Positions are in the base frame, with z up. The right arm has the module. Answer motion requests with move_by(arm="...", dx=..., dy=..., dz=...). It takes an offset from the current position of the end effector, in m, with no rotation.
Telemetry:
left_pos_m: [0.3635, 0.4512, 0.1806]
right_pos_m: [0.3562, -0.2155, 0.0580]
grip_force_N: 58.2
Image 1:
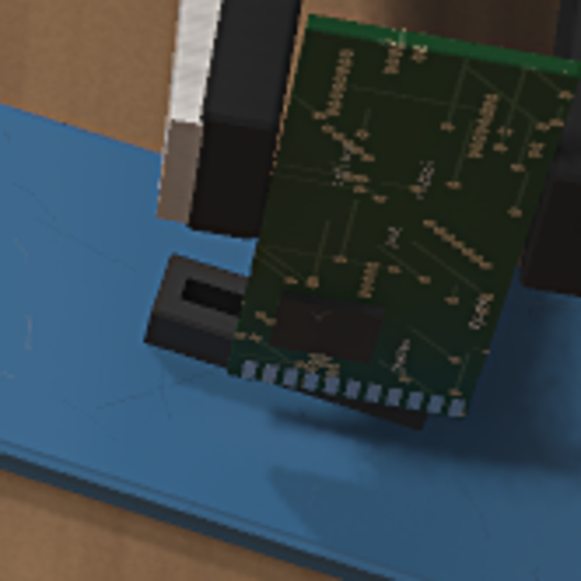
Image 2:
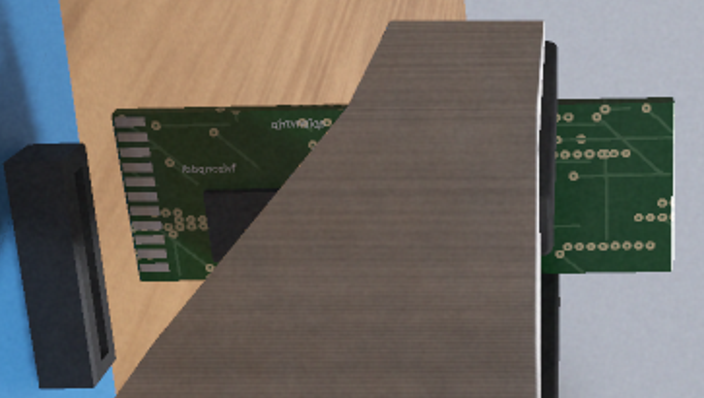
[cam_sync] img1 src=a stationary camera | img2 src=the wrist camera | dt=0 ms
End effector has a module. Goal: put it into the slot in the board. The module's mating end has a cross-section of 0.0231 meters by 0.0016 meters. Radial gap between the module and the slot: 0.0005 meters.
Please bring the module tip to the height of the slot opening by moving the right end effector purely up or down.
move_by(arm="right", dx=0.0000, dy=0.0000, dz=-0.0028)
